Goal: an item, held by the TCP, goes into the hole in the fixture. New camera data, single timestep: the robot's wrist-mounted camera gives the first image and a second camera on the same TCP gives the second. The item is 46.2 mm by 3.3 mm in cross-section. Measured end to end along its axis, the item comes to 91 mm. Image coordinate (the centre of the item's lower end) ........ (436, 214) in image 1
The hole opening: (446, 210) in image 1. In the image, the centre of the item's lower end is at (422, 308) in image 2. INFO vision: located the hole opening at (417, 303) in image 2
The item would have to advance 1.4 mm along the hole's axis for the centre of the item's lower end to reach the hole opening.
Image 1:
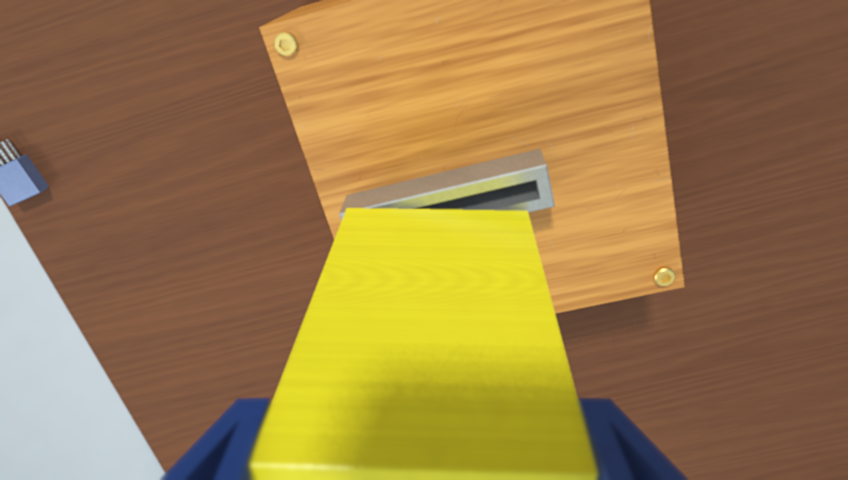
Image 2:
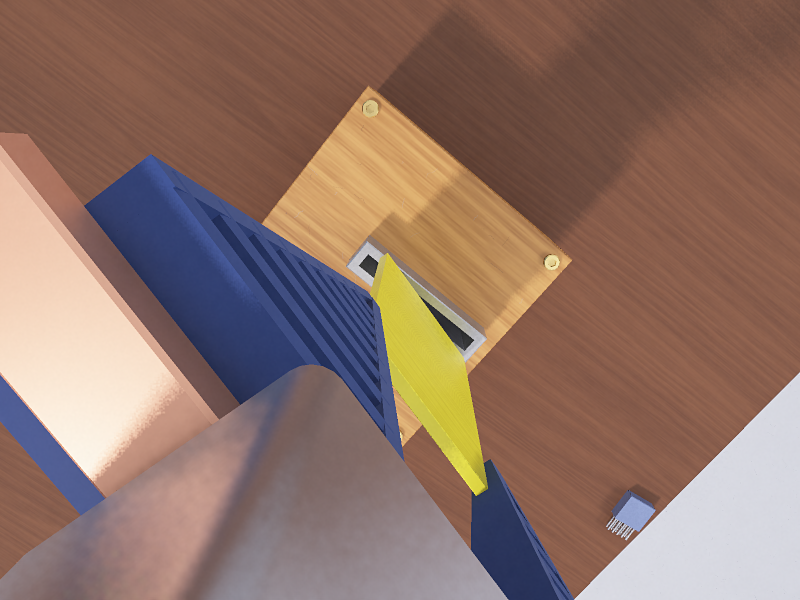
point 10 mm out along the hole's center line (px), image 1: (445, 226)
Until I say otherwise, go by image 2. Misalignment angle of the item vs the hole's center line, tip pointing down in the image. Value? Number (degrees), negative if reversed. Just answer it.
0
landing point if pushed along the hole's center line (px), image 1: (436, 212)
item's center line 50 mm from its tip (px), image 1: (430, 316)
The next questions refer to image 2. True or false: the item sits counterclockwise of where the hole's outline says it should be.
False.
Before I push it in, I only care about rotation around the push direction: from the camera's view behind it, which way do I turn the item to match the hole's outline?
Counterclockwise
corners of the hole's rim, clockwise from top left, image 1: (354, 222), (536, 179), (540, 198), (360, 240)
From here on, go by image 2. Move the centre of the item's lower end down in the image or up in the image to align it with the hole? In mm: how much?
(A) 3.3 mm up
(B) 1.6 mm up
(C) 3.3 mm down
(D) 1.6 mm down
B
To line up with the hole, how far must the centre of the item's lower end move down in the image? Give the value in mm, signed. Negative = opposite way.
-1.6
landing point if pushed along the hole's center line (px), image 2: (422, 307)
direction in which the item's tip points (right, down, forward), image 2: [0.03, -0.25, 0.97]
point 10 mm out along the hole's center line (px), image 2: (417, 310)
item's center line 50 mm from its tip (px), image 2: (423, 355)
